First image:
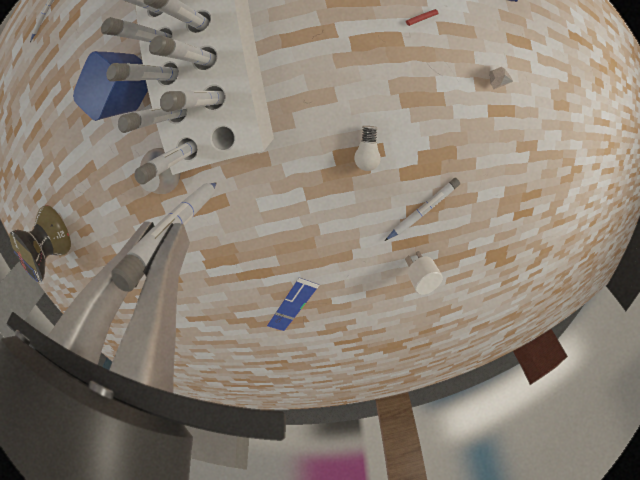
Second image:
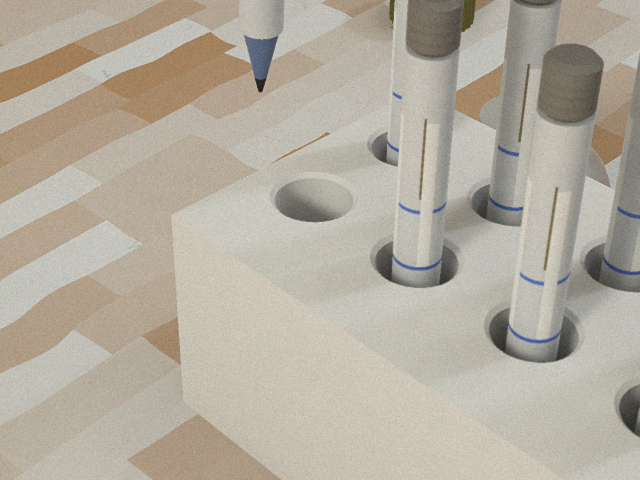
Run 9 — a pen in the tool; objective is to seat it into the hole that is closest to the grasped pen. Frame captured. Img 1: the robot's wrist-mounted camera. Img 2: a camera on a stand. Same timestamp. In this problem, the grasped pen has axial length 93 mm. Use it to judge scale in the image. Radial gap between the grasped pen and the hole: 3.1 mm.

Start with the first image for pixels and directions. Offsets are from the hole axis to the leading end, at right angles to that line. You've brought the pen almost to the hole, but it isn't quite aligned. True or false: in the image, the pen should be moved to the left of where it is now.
False
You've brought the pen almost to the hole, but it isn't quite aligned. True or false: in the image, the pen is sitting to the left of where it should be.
True
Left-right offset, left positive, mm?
4.9 mm
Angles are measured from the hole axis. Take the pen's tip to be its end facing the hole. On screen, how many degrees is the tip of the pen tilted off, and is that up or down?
4°, down
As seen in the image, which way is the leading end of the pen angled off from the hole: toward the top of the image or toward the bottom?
bottom
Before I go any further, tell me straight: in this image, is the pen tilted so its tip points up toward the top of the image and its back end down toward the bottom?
No
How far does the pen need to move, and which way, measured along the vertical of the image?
25.2 mm toward the top
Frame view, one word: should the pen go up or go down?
up
